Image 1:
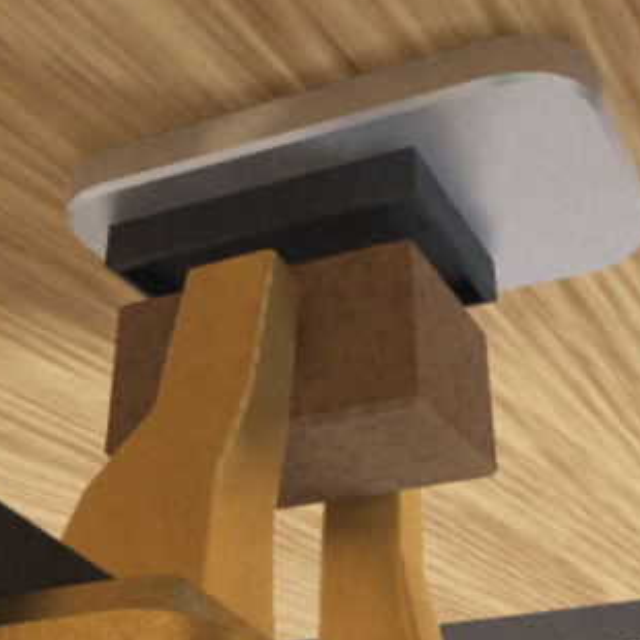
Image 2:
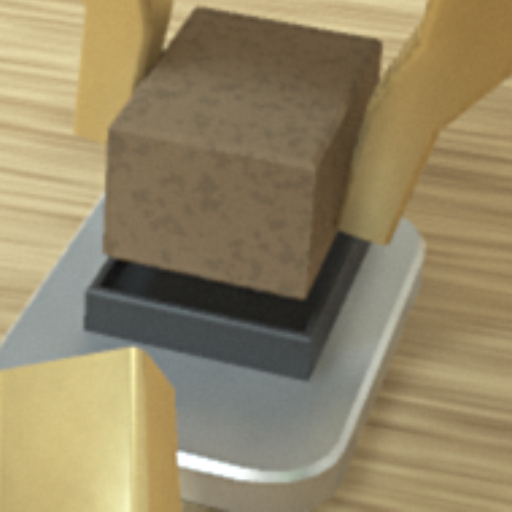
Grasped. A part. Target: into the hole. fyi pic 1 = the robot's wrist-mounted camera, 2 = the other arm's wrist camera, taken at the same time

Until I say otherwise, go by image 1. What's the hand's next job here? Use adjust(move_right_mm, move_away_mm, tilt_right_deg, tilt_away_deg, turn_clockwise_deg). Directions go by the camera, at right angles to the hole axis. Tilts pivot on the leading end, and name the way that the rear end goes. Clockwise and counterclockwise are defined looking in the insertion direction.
adjust(0.0, 0.0, 0, 0, 0)

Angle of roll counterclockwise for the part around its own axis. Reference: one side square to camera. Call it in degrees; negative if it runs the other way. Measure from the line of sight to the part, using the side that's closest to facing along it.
26.1

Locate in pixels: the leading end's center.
(308, 316)

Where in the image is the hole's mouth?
(308, 286)

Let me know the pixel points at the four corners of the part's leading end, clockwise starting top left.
(129, 303), (405, 238), (477, 327), (231, 377)

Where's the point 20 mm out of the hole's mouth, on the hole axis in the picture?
(307, 433)

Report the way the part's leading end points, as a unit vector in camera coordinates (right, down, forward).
[-0.03, -0.87, 0.50]

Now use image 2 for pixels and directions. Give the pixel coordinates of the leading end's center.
(242, 209)

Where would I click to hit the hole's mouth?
(240, 236)

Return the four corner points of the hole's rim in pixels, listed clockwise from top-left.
(184, 152), (372, 189), (304, 332), (97, 286)

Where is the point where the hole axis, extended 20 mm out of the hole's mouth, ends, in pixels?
(248, 107)

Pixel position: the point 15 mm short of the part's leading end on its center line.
(248, 112)

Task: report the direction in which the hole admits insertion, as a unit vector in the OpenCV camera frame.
[-0.02, 0.92, 0.38]

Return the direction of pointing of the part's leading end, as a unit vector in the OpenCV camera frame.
[-0.02, 0.92, 0.39]

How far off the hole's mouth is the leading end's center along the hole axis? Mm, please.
4.2 mm

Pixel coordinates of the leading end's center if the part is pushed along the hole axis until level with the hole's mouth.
(240, 236)

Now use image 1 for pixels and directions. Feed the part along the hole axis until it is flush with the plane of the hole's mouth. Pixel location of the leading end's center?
(308, 286)

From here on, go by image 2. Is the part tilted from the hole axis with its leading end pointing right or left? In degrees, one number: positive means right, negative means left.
-0.2
